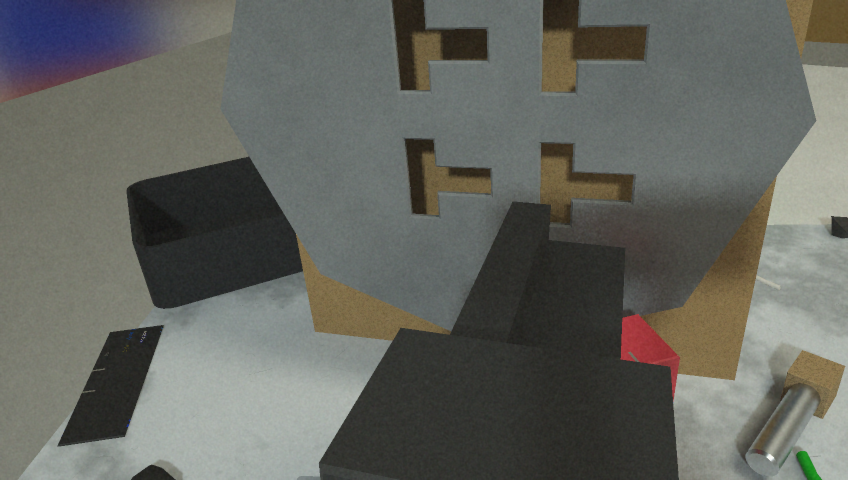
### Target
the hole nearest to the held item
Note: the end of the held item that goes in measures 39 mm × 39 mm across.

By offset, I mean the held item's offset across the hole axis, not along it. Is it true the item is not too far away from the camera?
Yes
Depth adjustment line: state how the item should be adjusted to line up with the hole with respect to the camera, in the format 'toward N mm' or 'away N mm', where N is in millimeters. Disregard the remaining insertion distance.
away 5 mm
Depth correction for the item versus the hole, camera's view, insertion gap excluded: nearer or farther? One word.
farther
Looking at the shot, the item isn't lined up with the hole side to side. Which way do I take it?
Right
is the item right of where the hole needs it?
no
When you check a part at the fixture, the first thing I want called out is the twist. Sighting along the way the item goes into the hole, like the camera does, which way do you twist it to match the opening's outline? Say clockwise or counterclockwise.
counterclockwise
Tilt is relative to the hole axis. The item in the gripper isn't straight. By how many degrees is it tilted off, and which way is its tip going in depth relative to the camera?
5.9°, tip away from the camera
